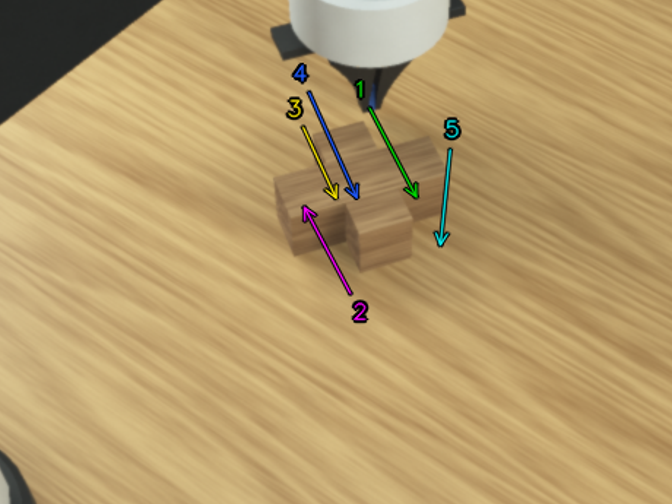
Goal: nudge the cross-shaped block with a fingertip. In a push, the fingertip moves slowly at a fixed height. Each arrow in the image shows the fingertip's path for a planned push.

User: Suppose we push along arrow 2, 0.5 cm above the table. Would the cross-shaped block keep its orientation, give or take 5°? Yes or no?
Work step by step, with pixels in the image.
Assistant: The push goes from (350, 293) to (304, 207).
In the image, it goes mostly up.
The center of mass is at (361, 195). Projected to the push's height, it's at (362, 208).
The push's line passes left of the center of mass.
Pushing up, left of the center of mass, turns it clockwise.
Answer: No
